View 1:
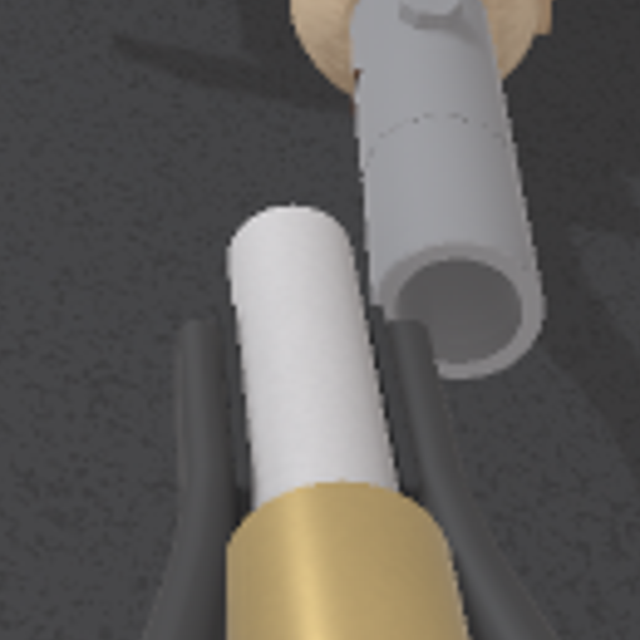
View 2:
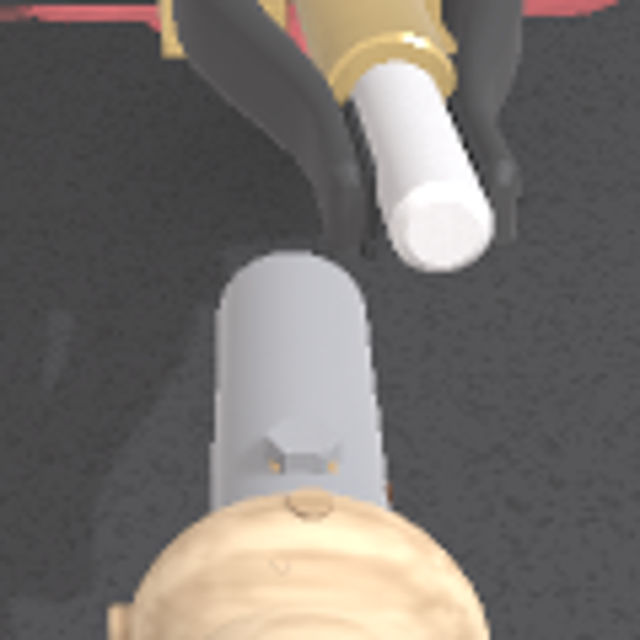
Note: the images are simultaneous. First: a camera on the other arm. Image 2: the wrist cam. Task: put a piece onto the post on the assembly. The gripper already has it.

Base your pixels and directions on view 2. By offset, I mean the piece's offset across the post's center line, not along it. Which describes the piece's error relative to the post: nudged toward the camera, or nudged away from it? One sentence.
It's nudged away from the camera.
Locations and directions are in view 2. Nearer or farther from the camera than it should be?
farther
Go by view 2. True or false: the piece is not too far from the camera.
False
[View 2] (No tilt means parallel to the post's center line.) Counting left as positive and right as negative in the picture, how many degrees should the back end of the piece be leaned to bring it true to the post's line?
-4°
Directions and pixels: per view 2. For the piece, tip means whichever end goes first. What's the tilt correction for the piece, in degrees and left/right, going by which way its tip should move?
4° left
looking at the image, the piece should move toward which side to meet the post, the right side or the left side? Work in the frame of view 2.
the right side
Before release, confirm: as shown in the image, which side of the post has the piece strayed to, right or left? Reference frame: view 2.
Left
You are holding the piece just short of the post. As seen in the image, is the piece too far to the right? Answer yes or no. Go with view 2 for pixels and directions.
No
